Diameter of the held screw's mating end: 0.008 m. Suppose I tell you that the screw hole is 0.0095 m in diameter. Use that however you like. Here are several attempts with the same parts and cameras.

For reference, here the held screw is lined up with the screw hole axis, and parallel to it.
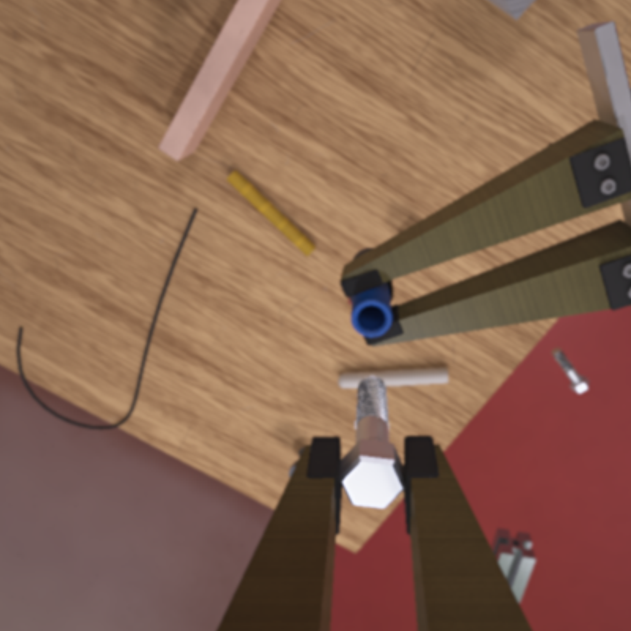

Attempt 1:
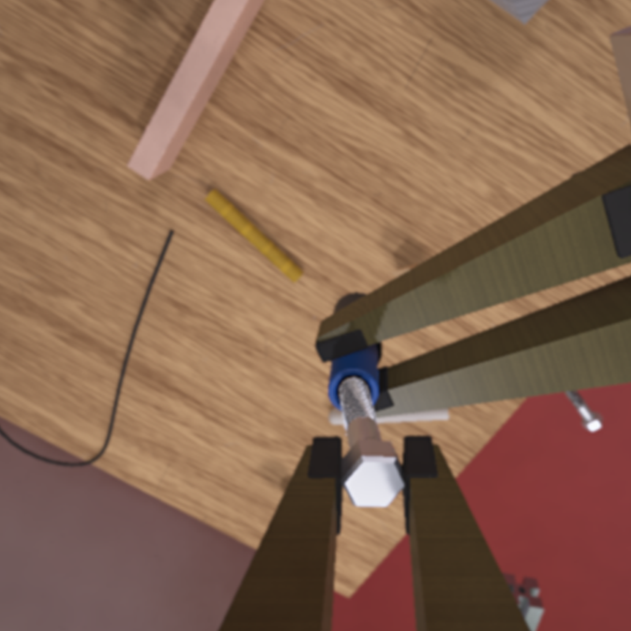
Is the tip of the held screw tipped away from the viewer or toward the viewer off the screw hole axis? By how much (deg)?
Away, 1°

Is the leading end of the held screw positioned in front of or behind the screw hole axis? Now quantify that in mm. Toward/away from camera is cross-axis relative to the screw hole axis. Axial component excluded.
In front, 1.6 mm

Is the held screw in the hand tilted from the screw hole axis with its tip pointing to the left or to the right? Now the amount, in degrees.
Left, 8°
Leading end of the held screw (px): x=353, y=390
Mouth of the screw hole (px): x=353, y=392
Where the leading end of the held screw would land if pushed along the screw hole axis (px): x=353, y=387
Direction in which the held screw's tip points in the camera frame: [-0.13, -0.36, 0.93]

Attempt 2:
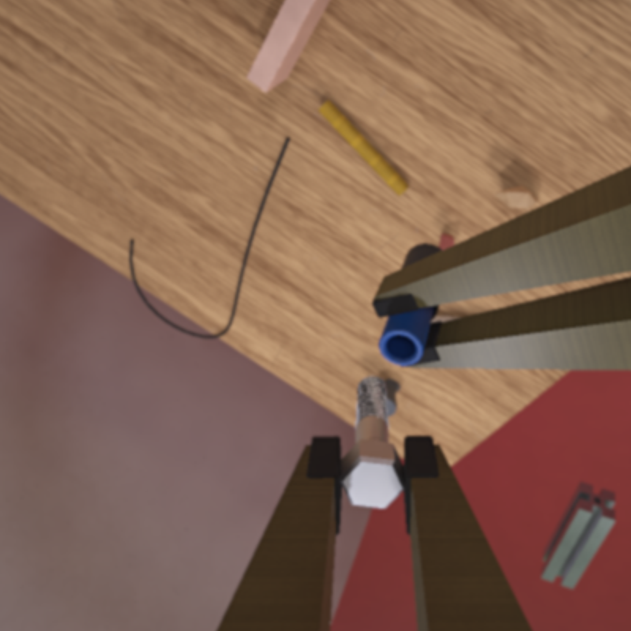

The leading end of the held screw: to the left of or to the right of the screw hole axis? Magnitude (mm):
Left, 4.3 mm

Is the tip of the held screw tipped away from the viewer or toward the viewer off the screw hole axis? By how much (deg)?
Away, 14°

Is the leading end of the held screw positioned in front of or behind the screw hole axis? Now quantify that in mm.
In front, 5.2 mm

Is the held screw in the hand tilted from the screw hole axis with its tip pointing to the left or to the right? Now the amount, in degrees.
Left, 10°
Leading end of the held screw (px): x=371, y=388
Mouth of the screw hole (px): x=400, y=348
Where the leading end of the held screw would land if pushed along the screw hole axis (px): x=391, y=331
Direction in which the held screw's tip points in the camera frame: [0.01, -0.37, 0.93]

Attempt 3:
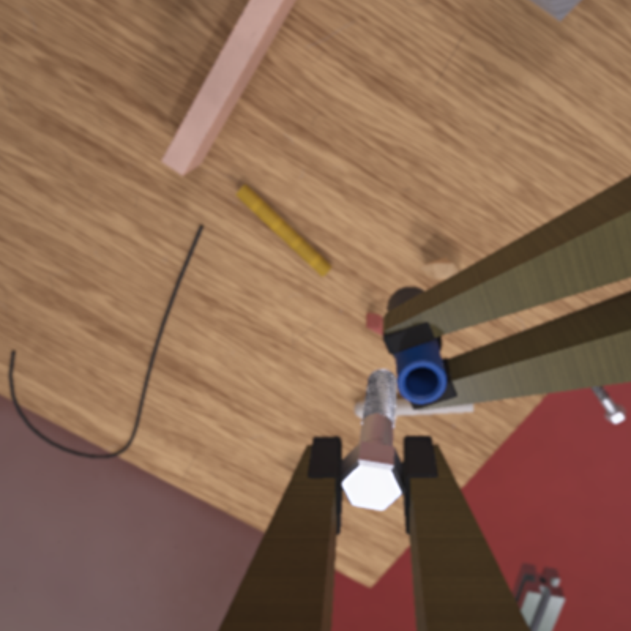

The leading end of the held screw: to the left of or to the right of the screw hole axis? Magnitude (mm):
Left, 10.6 mm

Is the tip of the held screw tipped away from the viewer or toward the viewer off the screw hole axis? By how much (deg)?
Toward, 4°

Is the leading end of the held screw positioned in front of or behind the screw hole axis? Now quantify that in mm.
In front, 6.1 mm

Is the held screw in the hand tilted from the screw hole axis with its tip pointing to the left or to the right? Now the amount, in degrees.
Right, 5°
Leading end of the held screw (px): x=382, y=380
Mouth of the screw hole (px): x=421, y=383
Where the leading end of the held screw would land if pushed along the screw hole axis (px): x=381, y=367
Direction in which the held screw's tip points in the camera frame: [0.09, -0.44, 0.89]

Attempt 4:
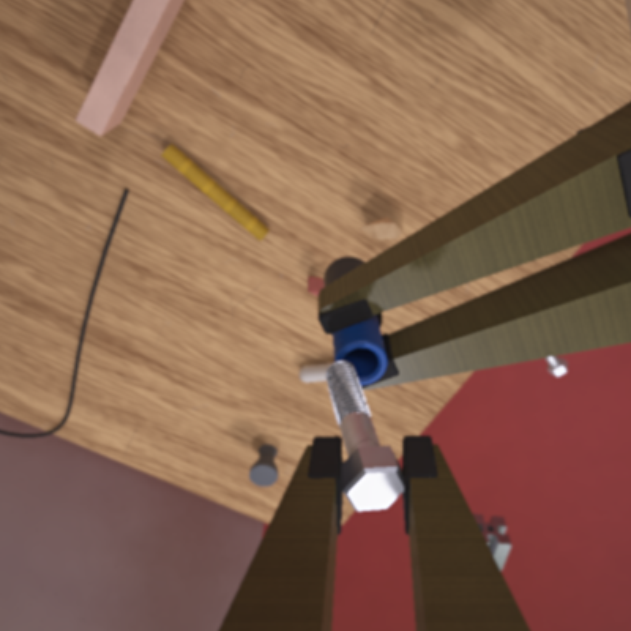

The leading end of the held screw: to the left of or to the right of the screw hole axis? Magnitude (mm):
Left, 5.8 mm

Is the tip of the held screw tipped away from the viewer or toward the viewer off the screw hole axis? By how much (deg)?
Toward, 8°

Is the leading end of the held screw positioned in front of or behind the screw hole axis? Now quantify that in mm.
Behind, 0.9 mm

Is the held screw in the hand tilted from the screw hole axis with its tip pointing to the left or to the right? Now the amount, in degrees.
Left, 8°
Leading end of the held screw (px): x=339, y=371
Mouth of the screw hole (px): x=361, y=364
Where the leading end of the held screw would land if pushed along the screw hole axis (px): x=339, y=370
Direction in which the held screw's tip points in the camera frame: [-0.23, -0.53, 0.82]
